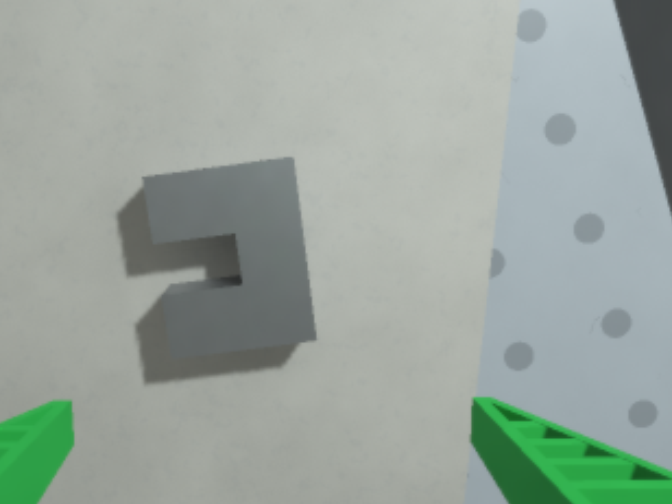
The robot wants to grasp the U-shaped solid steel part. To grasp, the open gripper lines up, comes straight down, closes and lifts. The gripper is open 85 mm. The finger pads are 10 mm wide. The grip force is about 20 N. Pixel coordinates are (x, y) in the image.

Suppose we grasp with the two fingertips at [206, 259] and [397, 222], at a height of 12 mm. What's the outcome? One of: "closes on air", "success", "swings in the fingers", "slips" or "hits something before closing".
success
